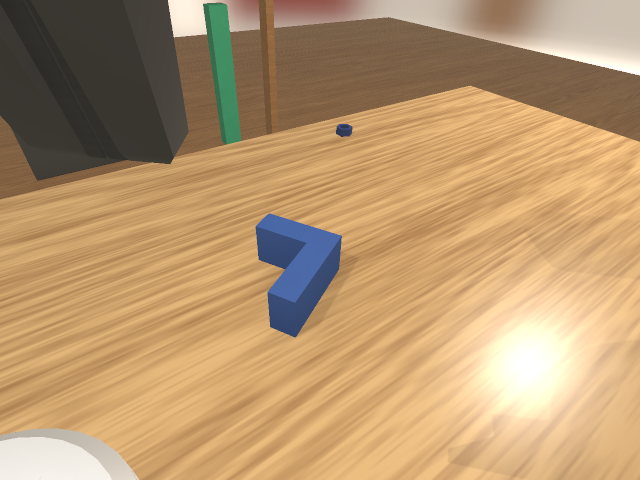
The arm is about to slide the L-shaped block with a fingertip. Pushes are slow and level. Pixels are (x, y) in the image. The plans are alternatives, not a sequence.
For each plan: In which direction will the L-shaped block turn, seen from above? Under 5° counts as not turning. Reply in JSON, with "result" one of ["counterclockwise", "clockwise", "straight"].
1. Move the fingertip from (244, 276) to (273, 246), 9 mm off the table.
{"result": "clockwise"}
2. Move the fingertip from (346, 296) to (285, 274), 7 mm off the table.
{"result": "clockwise"}
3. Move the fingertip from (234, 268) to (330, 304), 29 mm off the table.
{"result": "counterclockwise"}
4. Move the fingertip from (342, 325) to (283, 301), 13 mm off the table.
{"result": "clockwise"}
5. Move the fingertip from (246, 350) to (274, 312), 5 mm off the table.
{"result": "straight"}
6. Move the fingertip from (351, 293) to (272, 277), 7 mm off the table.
{"result": "clockwise"}
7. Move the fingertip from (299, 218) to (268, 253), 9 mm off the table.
{"result": "counterclockwise"}
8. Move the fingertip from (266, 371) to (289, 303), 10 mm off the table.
{"result": "straight"}
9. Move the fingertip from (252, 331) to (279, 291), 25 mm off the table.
{"result": "straight"}
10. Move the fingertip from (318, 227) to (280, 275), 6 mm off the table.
{"result": "counterclockwise"}
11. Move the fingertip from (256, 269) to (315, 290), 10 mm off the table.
{"result": "counterclockwise"}
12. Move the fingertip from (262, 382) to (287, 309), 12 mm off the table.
{"result": "straight"}
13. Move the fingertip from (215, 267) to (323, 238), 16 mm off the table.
{"result": "clockwise"}
